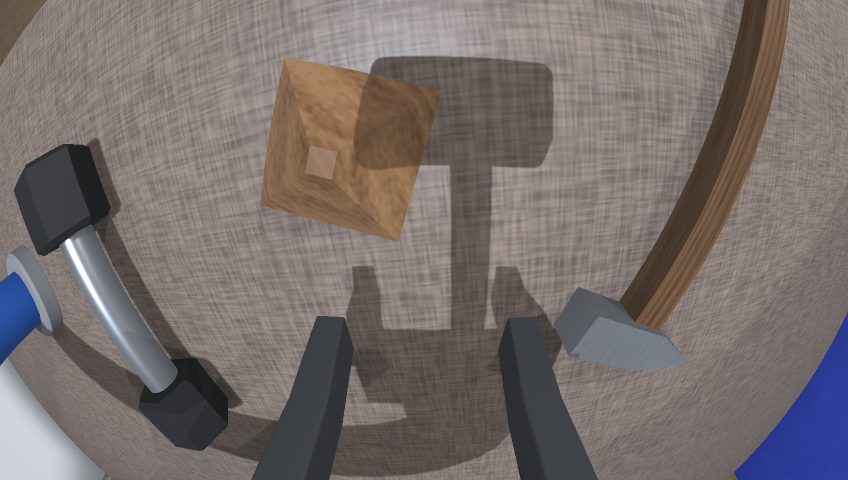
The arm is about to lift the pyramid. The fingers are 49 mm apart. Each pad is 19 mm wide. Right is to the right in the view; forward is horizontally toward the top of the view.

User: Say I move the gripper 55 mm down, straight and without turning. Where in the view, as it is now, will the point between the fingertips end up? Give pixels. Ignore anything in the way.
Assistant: (426, 257)

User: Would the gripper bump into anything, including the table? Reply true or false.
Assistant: true

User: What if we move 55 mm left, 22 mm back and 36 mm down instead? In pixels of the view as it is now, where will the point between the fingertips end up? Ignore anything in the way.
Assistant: (306, 315)

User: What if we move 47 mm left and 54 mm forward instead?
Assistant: (250, 170)

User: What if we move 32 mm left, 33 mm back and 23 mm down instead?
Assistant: (353, 357)
